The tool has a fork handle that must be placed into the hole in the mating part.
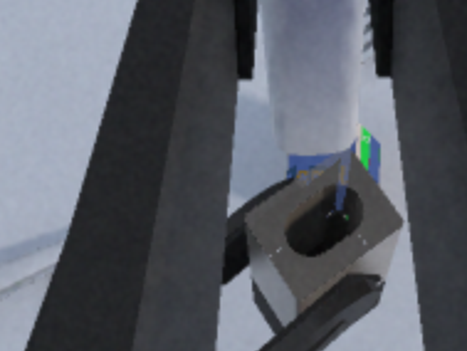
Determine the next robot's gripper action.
Turn the fork handle 32° counterclockwise, as seen from its tail end. Shift the fork handle 2.6 mm right and 2.9 mm closer to the camera. Then slide it straight in.
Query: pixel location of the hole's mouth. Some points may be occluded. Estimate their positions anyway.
(324, 219)
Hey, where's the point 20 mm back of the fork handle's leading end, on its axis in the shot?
(314, 83)
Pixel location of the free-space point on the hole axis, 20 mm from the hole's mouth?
(328, 181)
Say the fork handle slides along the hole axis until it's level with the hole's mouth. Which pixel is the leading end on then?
(311, 201)
